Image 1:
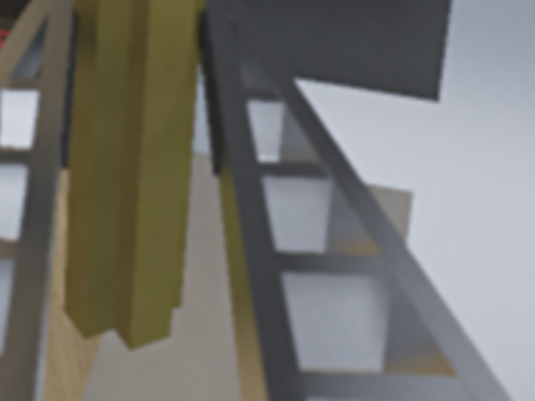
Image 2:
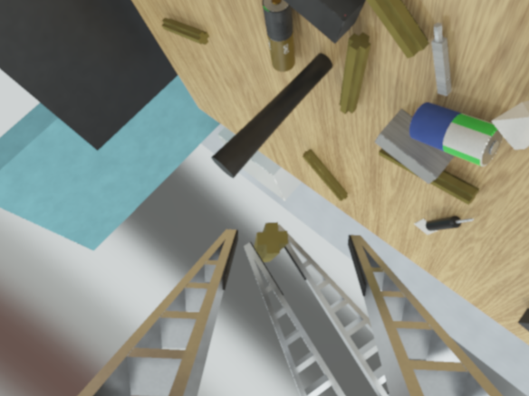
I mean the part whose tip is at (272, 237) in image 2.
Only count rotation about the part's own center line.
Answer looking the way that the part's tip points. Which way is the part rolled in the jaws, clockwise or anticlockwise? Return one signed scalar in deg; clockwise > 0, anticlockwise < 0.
-29
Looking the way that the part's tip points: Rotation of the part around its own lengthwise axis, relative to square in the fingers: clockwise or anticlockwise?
Anticlockwise
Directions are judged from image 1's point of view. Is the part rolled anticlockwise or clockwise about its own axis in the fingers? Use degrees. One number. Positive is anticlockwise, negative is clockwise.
+29
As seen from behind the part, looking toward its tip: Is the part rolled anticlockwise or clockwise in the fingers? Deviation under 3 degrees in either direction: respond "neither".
Anticlockwise
